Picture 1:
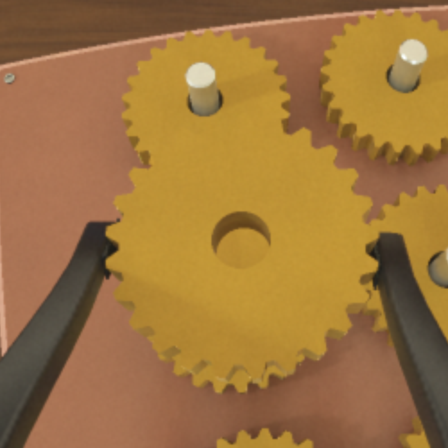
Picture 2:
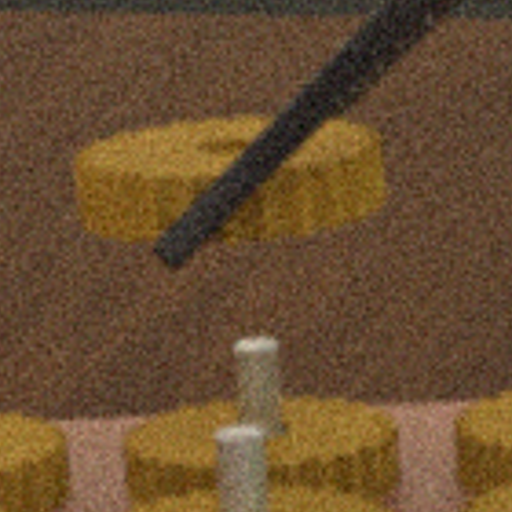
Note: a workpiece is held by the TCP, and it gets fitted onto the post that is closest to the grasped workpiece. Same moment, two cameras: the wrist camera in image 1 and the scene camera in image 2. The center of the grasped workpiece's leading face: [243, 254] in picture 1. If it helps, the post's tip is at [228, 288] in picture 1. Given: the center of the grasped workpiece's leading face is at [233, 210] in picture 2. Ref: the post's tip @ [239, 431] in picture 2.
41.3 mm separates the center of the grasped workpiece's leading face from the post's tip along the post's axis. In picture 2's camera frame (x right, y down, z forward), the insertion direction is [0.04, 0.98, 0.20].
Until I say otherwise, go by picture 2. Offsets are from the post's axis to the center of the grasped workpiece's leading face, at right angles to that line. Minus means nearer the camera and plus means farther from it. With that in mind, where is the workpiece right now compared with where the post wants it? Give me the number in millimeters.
+5 mm
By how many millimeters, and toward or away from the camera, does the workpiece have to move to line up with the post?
5 mm toward the camera.
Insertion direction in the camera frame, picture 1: [0.01, 0.19, 0.98]
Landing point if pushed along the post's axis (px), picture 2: [245, 423]
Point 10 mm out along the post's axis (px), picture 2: [236, 379]
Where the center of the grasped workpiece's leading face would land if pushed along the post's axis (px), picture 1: [247, 289]
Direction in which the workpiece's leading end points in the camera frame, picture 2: [0.05, 0.98, 0.21]
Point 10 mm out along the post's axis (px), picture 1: [227, 281]
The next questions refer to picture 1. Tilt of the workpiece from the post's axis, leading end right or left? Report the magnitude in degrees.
0.9° right
